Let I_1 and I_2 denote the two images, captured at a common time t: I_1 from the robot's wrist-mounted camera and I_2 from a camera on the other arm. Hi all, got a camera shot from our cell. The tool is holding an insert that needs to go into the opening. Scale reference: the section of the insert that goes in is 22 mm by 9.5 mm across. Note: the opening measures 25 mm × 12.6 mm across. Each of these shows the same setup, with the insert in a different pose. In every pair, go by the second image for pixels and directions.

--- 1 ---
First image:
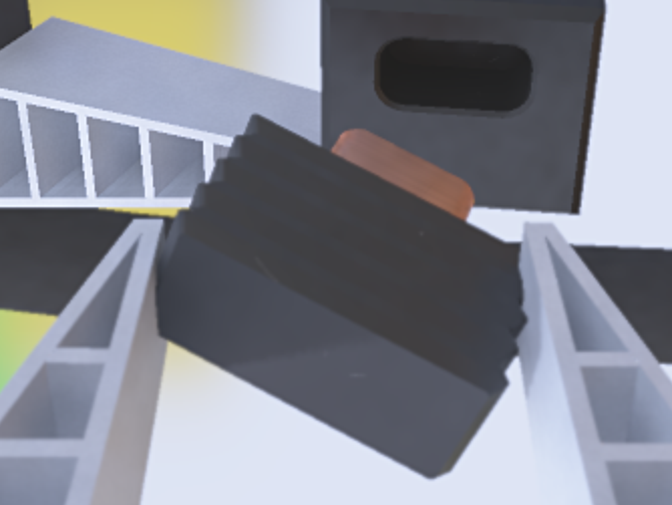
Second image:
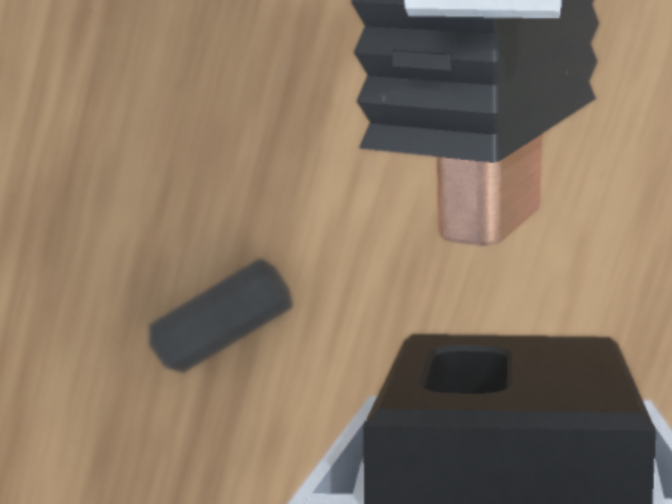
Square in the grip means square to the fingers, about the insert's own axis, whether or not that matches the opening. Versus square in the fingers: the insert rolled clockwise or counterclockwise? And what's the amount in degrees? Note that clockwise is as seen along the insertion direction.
clockwise, 20.6°
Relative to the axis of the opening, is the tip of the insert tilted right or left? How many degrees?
right, 0.8°
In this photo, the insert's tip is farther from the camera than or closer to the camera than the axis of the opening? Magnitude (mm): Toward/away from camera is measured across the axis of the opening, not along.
closer, 7 mm
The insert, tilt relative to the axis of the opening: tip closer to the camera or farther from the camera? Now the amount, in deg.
farther, 11.1°
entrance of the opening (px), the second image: [468, 367]
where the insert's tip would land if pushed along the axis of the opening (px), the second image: [490, 379]
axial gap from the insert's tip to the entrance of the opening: 25 mm

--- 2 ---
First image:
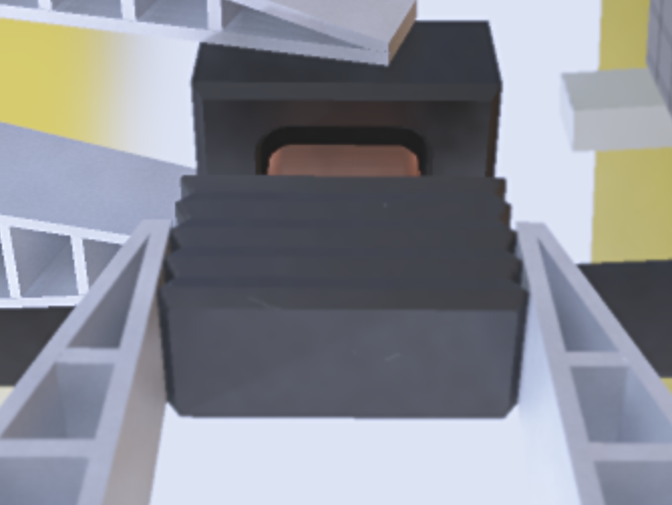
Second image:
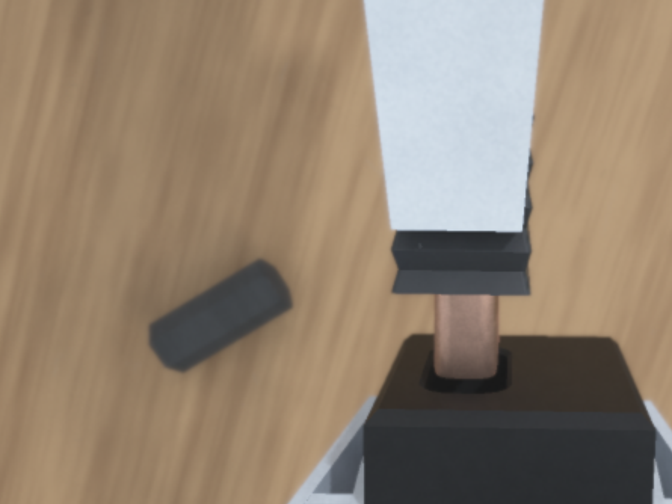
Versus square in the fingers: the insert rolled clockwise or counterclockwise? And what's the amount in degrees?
0.0°
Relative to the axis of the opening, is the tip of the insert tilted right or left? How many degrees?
0.0°
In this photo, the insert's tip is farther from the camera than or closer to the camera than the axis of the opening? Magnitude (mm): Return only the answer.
0 mm
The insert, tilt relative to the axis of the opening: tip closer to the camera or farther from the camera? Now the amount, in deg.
0.0°
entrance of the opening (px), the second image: [468, 367]
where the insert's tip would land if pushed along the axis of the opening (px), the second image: [468, 367]
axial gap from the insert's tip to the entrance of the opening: 1 mm

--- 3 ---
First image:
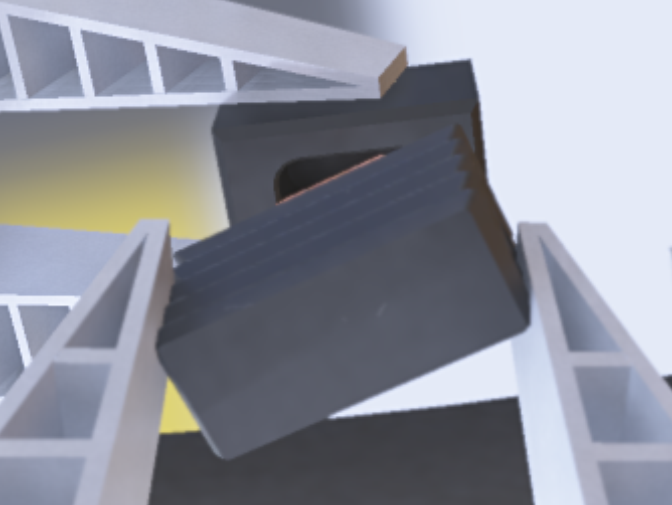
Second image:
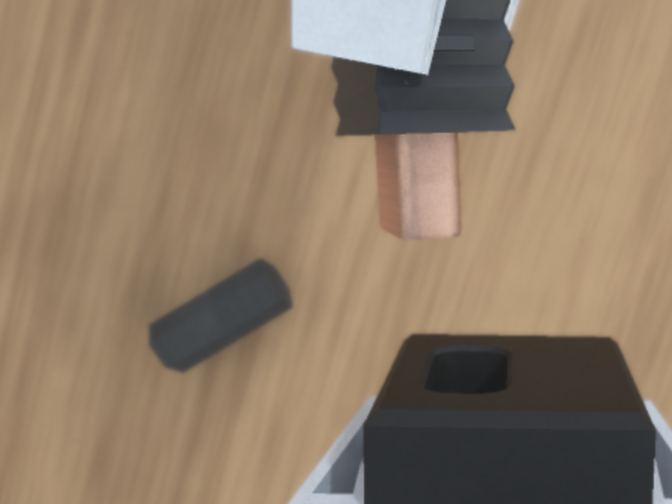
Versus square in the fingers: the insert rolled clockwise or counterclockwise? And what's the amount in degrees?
counterclockwise, 26.7°
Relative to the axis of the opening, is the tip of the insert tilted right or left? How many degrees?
right, 2.4°
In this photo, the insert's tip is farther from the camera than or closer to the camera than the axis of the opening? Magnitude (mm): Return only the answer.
farther, 1 mm
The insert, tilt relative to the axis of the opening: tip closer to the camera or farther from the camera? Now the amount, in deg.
closer, 2.0°
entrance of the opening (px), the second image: [468, 367]
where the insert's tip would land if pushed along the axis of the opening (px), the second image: [419, 366]
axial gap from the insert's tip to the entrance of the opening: 22 mm

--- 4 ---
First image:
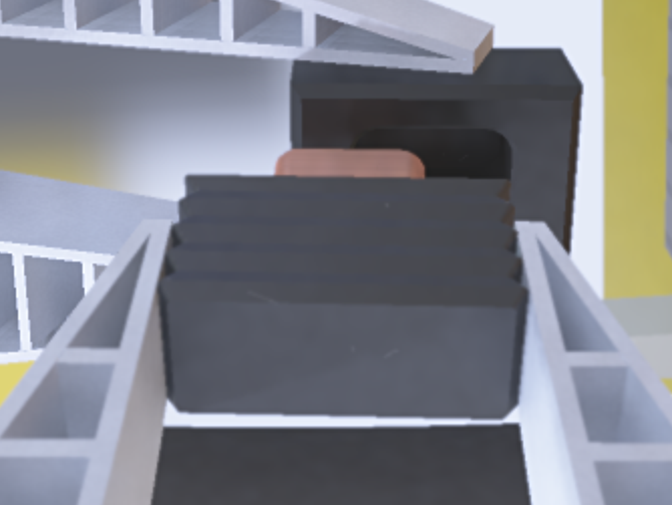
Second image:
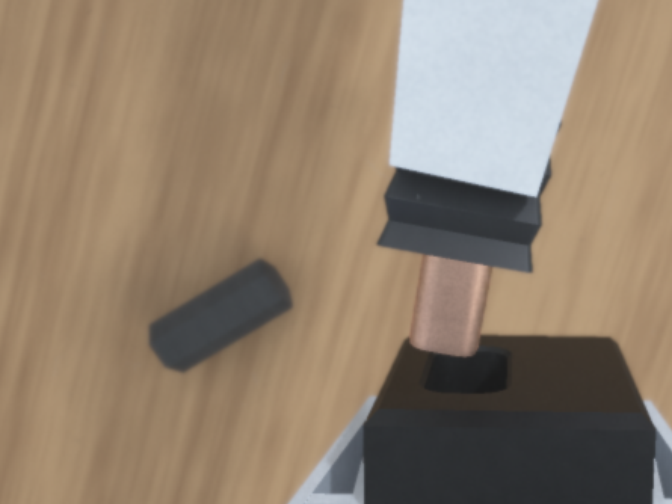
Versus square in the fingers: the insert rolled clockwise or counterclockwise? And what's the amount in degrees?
counterclockwise, 0.1°
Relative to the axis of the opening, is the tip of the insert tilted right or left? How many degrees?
left, 9.4°
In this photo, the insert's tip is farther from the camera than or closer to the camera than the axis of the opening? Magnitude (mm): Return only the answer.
closer, 13 mm
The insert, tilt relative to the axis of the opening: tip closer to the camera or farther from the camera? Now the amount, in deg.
farther, 1.9°
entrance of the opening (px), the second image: [468, 367]
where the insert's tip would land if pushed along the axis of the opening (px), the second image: [446, 392]
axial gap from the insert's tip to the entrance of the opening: 9 mm
